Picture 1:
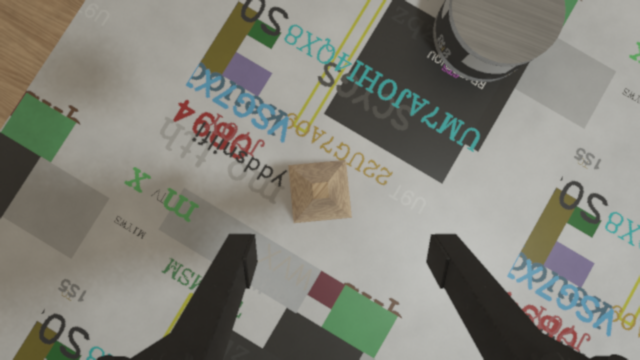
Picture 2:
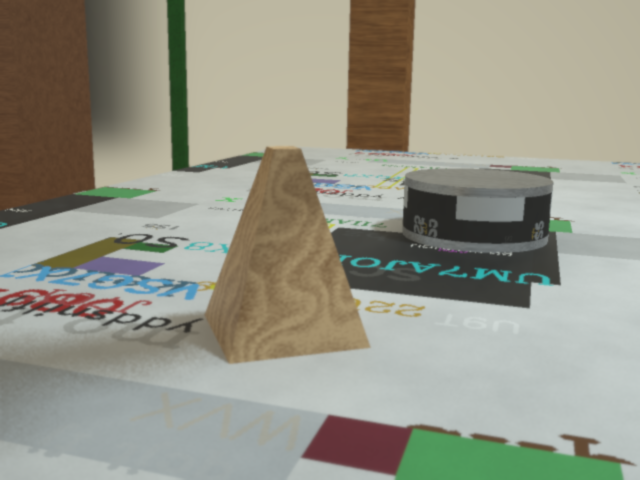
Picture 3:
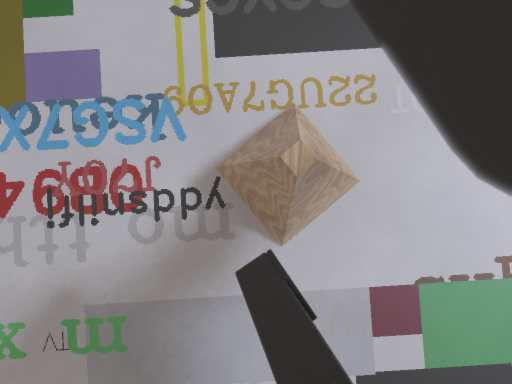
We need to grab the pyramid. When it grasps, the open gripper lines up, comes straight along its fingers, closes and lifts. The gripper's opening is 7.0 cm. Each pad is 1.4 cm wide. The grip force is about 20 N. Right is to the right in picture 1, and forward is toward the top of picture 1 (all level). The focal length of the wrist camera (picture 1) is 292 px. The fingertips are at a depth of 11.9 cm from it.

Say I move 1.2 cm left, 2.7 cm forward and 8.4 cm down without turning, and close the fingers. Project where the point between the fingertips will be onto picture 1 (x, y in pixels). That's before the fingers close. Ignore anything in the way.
(314, 187)

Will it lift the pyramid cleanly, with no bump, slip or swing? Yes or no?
Yes

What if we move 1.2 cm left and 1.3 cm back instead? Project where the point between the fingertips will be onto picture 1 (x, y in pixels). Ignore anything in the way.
(313, 280)

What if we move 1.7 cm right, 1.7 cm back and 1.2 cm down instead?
(378, 280)

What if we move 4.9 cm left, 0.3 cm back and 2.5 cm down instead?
(239, 245)
